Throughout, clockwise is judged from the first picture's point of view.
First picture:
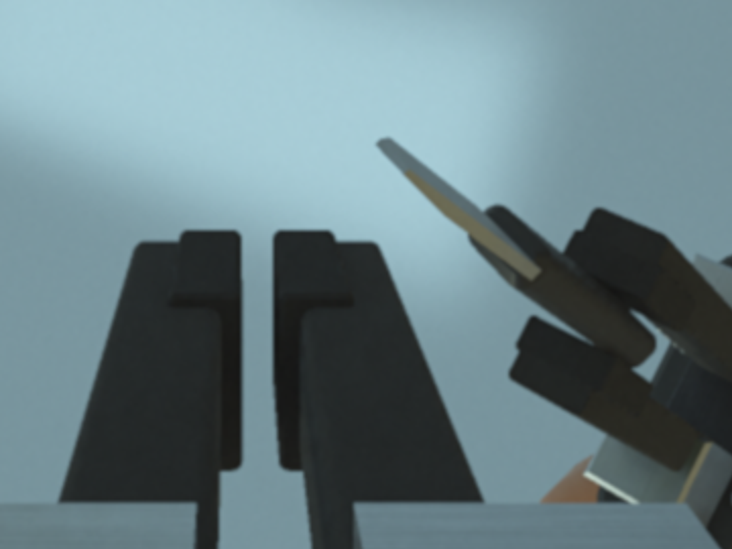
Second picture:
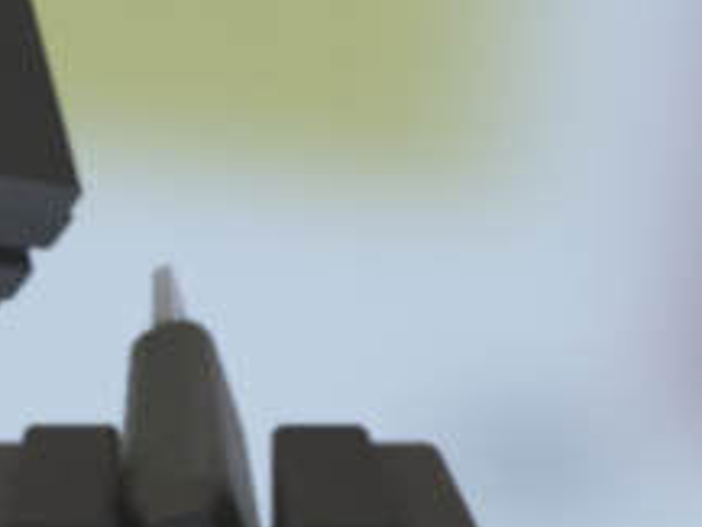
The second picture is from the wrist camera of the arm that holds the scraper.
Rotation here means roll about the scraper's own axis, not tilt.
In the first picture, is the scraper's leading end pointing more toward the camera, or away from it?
toward
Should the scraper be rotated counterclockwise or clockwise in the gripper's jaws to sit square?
counterclockwise
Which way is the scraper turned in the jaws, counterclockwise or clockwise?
clockwise
